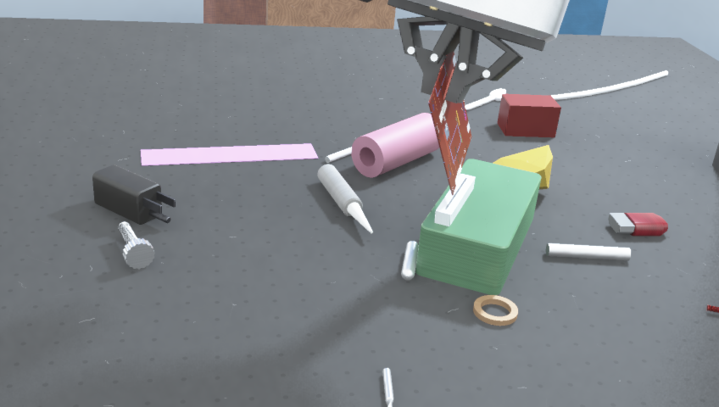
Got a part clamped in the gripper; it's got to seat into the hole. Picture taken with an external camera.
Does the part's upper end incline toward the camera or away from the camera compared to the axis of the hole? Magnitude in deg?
25° toward
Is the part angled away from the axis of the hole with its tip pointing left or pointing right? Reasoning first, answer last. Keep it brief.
Tip at (462, 165)
50 mm back along its center line: (450, 113)
If it were straight, that would be at (472, 96)
The difference has a component of 19.4 px left
At about 1.56 px/mm, that's 19.4 / 1.56 = 12.4 mm
Its upper end leans asin(12.4 / 50) = 14° that way, so its tip points right
So: right
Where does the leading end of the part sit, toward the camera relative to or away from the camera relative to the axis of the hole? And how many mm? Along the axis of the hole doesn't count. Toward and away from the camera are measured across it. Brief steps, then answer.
Tip at (462, 165), hole at (456, 193)
Gap along the axis ≈ 16.8 mm
Pushed straight in, it lands at (458, 187)
Its miss has a component of 6.0 px away from the camera
Scale that way ≈ 0.64 px/mm
Offset = 6.0 / 0.64 = 9.4 mm
So: 9.4 mm away
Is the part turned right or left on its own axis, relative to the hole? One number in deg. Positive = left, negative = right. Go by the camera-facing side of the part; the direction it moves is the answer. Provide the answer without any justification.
-1
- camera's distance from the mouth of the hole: 56.5 cm
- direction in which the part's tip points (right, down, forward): [0.25, 0.62, 0.74]
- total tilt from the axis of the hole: 28°
